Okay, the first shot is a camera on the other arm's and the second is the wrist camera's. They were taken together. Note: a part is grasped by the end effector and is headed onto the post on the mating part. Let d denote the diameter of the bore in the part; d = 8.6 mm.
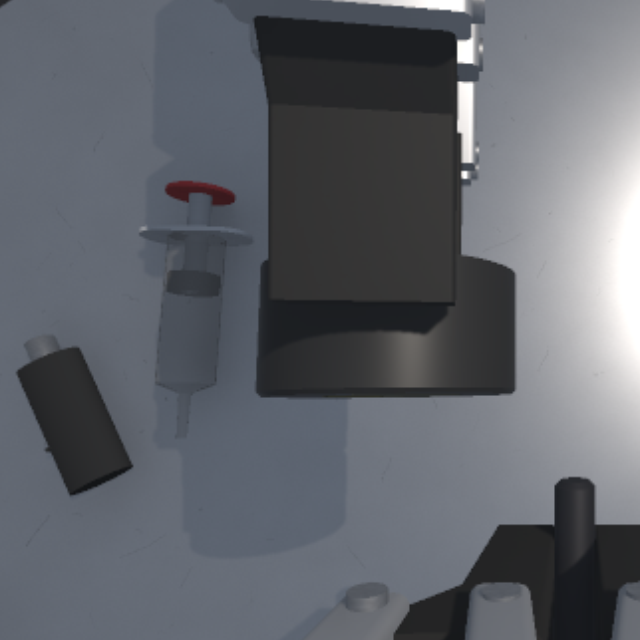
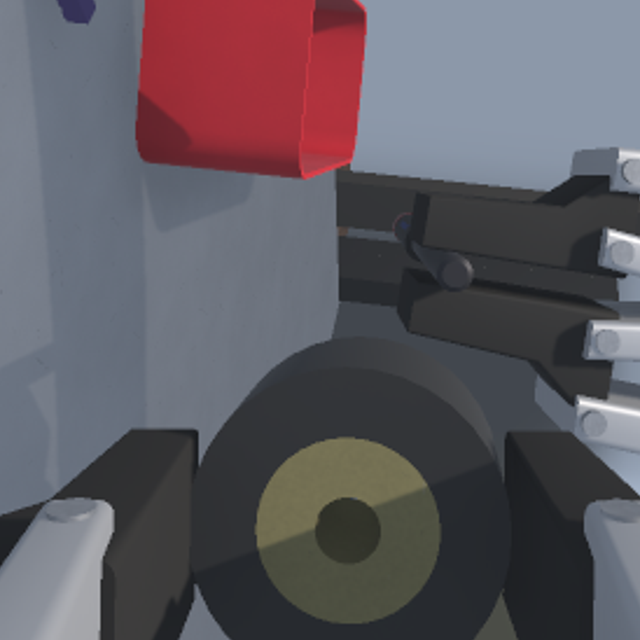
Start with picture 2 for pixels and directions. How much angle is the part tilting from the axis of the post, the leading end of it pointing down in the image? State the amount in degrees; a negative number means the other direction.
0

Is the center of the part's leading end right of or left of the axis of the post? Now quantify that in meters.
Left, 0.0162 m

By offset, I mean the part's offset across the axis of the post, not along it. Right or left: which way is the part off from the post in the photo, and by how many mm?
Left, 16.2 mm

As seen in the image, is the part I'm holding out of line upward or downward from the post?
downward

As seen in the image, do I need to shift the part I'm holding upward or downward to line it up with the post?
upward

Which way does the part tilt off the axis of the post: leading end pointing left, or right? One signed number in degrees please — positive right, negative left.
5
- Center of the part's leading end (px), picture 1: (392, 395)
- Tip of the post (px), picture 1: (574, 479)
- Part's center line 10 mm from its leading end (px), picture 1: (393, 337)
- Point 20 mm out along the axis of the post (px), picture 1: (575, 351)
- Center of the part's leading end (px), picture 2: (361, 472)
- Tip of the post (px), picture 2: (455, 274)
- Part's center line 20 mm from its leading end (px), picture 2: (348, 527)
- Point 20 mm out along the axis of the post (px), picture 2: (471, 290)
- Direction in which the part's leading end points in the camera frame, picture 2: [0.05, 0.01, 1.00]
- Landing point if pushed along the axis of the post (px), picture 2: (360, 446)
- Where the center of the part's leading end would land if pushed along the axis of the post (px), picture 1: (391, 467)

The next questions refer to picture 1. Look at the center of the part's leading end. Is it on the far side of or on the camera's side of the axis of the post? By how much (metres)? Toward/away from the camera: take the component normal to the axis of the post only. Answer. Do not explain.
Far side, 0.0153 m

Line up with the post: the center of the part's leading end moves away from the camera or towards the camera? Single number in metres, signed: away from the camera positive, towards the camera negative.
-0.0153
